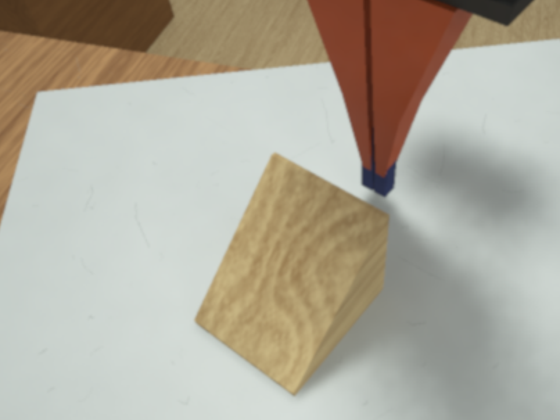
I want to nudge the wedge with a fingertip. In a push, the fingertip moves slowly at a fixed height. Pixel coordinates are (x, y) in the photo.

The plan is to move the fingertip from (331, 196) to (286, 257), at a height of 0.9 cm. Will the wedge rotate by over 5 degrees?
Yes
